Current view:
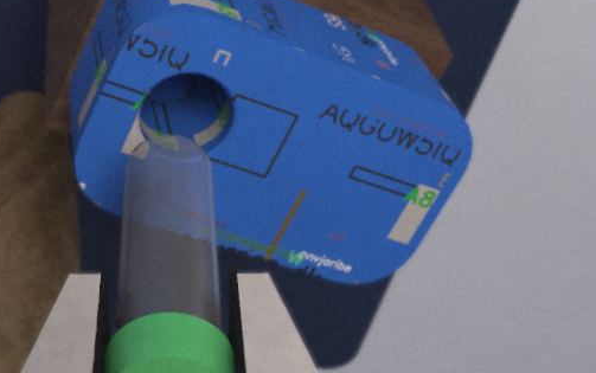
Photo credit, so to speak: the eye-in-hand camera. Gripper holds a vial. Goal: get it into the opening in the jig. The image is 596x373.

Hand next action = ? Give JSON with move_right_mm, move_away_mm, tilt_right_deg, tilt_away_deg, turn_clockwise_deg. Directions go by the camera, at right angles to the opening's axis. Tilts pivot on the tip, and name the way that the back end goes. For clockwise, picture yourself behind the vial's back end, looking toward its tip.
{"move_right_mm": 4.6, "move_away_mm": 1.5, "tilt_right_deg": 7, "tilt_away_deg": 0, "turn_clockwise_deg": 0}

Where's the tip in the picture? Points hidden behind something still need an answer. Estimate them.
(168, 168)

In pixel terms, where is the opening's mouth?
(186, 118)

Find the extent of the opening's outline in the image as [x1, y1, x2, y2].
[139, 75, 234, 159]

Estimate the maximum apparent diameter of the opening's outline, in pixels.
96

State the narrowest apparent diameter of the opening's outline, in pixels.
84

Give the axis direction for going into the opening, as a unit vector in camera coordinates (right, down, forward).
[-0.11, -0.50, 0.86]

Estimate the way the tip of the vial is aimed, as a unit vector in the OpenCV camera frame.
[0.00, -0.53, 0.85]

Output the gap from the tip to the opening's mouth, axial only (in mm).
16.0

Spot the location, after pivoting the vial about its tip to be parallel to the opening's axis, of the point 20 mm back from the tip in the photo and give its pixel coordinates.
(186, 244)

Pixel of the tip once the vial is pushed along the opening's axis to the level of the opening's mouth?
(156, 117)
